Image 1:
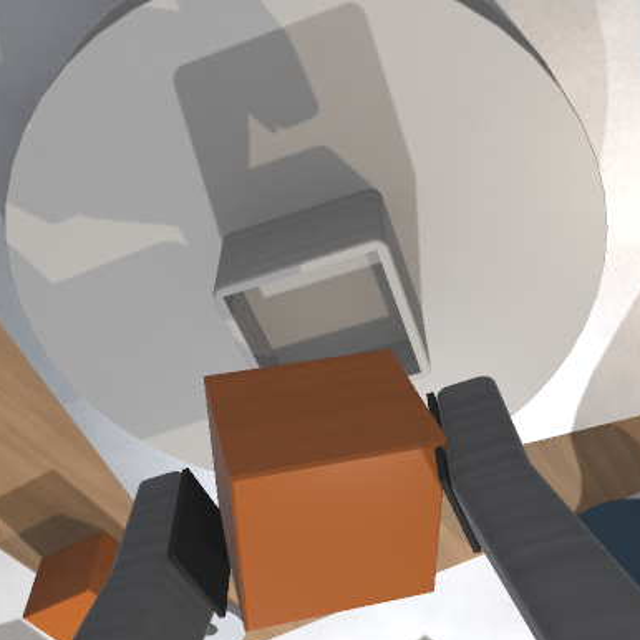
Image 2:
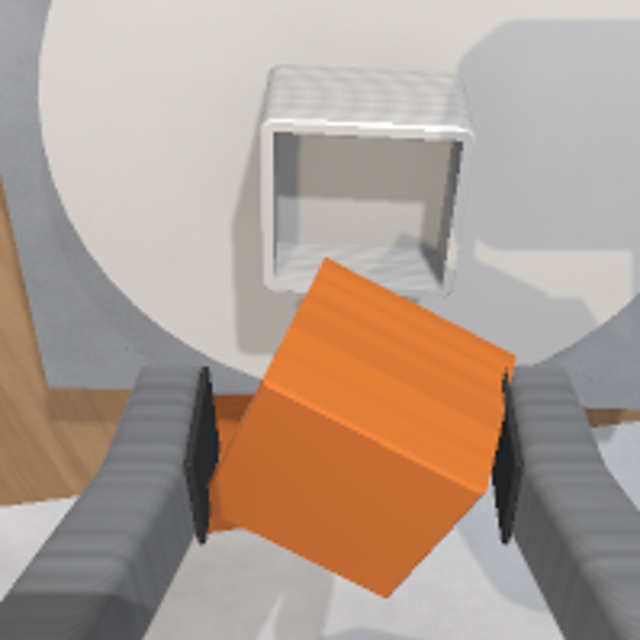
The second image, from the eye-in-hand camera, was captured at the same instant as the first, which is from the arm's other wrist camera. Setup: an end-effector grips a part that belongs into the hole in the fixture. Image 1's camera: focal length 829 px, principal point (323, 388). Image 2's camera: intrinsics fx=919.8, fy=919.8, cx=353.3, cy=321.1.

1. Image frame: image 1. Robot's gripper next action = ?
Tilt the part's rear end 14° to the left and 7° further from the camera, pivoting on its leading end. Twist it 20° anticlockwise, as seen from its rear end. Move the part 0.0045 m to the right and 0.0039 m further from the camera. Then guide it straight in.

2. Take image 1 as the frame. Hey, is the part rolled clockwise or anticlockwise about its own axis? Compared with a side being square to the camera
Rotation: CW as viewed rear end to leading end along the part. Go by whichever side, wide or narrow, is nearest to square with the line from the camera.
Clockwise

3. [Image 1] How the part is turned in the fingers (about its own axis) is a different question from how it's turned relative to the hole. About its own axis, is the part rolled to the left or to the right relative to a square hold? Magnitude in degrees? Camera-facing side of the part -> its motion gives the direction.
Right, 23°

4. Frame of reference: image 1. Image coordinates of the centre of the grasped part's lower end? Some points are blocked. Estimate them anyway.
(301, 436)

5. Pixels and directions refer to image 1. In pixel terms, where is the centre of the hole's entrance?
(325, 336)

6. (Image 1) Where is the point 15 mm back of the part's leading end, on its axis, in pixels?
(322, 490)

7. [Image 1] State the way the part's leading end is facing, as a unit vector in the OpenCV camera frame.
[-0.25, -0.54, 0.81]

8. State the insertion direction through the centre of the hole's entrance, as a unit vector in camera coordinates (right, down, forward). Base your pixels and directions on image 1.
[0.00, -0.65, 0.76]

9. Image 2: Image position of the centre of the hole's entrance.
(362, 216)

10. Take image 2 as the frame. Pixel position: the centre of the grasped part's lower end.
(380, 369)

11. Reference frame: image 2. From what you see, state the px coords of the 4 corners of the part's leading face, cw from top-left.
(328, 258), (512, 354), (424, 463), (264, 382)

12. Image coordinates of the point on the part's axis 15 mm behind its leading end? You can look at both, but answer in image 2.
(354, 437)

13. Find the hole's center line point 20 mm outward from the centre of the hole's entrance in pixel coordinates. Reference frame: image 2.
(363, 283)

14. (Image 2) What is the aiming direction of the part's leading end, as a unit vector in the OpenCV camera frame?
[0.27, -0.63, 0.73]

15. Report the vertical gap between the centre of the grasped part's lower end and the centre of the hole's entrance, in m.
0.0349 m

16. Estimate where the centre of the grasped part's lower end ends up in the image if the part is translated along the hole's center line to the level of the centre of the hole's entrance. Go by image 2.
(376, 240)

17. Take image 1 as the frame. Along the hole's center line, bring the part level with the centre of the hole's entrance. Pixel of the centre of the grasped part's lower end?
(304, 320)

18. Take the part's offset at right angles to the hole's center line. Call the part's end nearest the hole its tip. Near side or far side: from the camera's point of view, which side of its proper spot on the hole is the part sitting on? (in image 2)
Far side

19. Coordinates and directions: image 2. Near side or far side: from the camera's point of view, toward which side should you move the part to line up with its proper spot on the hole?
Near side
